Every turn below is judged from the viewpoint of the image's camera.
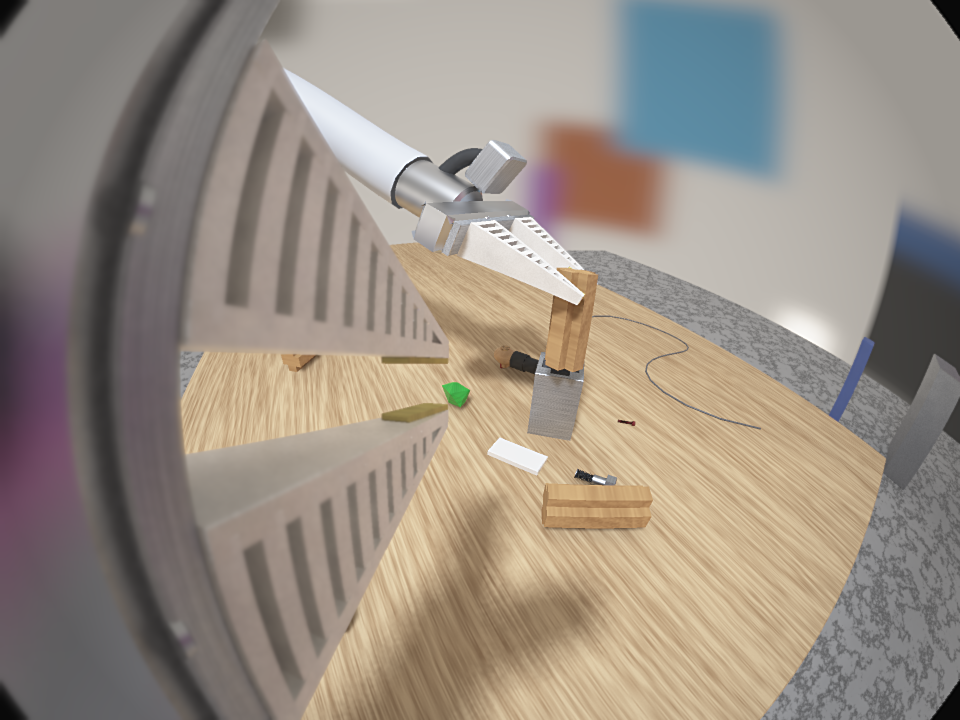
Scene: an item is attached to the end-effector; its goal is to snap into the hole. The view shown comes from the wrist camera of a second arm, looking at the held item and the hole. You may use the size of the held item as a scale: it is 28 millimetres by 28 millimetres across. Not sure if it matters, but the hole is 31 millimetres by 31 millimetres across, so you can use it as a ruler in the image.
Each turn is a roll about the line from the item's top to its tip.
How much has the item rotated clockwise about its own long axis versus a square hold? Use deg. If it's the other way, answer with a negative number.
21

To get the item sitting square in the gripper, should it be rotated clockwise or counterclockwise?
counterclockwise
